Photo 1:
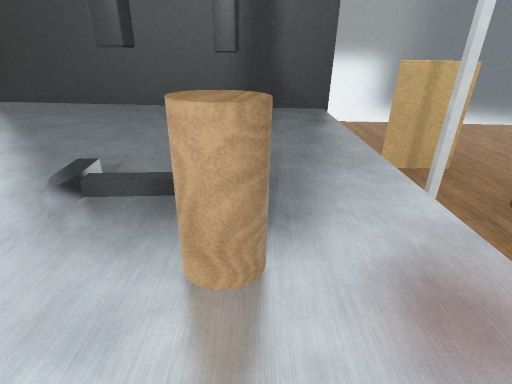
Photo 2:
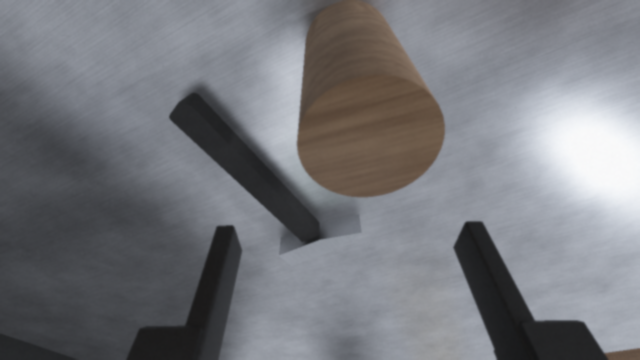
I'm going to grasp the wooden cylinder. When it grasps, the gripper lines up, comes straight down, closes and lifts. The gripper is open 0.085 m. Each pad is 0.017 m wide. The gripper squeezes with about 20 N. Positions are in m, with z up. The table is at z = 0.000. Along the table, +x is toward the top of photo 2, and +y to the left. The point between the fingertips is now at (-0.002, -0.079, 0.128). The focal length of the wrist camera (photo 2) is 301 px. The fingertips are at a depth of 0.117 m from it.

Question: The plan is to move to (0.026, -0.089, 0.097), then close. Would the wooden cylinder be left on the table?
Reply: No.

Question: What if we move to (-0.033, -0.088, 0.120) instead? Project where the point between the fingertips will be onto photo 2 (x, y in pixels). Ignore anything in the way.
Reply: (361, 261)

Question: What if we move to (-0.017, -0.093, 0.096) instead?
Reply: (368, 203)

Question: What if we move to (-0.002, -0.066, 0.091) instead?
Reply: (314, 174)

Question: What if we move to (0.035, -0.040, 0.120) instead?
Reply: (231, 146)
